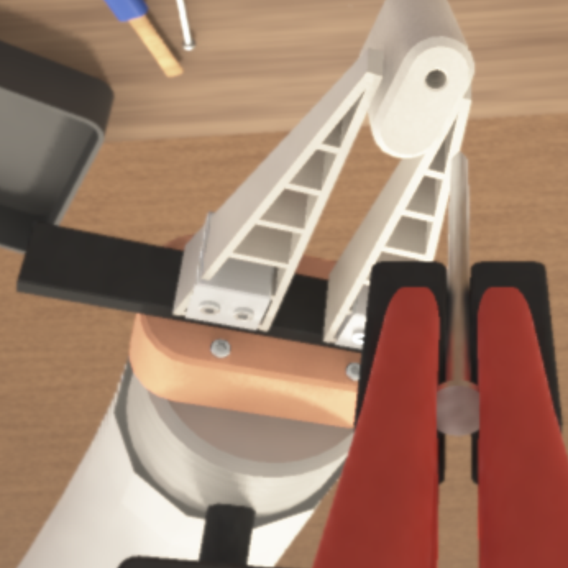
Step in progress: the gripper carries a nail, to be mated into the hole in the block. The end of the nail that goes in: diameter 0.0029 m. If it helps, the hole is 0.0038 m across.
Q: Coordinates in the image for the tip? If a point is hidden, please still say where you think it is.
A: [459, 152]

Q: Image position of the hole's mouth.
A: [436, 80]

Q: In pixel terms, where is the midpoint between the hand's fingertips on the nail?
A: [458, 294]

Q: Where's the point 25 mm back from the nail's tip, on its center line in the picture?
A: [458, 214]

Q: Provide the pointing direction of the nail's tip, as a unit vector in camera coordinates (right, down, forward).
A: [0.00, -0.46, 0.89]

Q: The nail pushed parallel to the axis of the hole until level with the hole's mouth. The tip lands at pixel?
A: [447, 118]

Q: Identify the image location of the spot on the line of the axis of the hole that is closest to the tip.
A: [448, 112]

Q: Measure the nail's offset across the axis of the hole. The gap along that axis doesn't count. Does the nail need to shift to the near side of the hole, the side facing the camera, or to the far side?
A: near

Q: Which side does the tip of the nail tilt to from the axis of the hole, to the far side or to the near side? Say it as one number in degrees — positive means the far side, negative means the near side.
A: 13
